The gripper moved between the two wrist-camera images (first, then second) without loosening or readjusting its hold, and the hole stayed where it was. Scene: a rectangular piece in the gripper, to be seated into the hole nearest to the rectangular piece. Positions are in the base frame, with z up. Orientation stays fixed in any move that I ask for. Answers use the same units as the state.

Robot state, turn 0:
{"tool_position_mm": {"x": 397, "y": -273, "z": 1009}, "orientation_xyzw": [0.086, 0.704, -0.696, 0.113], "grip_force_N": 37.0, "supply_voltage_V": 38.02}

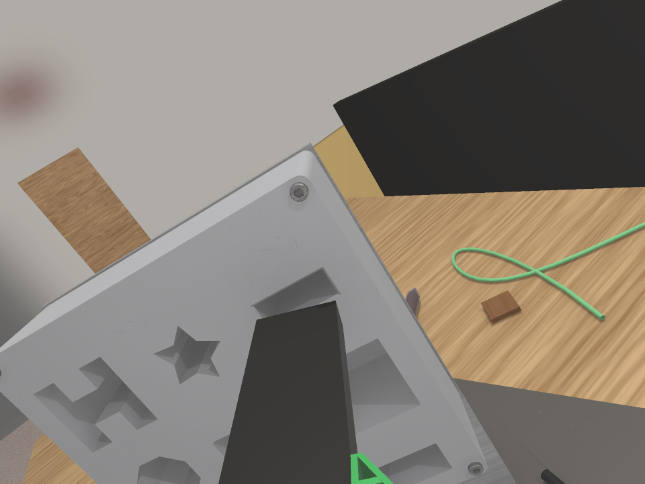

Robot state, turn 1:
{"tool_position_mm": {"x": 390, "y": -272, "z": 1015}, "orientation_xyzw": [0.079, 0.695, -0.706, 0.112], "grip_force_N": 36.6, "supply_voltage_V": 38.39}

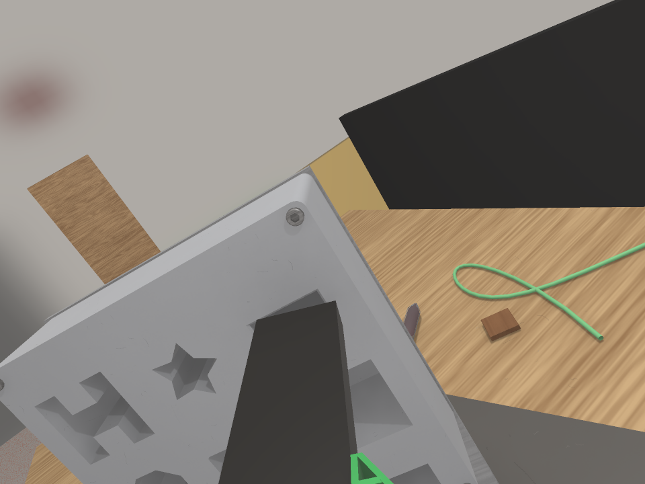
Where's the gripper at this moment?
{"x": 390, "y": -272, "z": 1015}

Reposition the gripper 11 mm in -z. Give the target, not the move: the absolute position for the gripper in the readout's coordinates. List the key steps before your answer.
Now at {"x": 390, "y": -272, "z": 1015}
Move by {"x": 0, "y": 0, "z": -11}
x: 390 + 0 = 390
y: -272 + 0 = -272
z: 1015 - 11 = 1004
Final answer: {"x": 390, "y": -272, "z": 1004}

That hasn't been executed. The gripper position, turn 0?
{"x": 397, "y": -273, "z": 1009}
